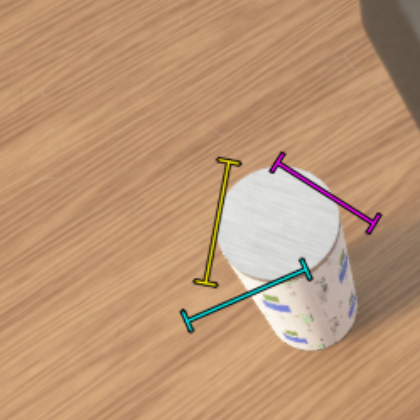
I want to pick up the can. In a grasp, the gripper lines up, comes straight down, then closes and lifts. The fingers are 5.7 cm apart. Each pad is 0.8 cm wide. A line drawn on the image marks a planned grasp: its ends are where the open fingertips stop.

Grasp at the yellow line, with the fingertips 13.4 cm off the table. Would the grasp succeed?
No
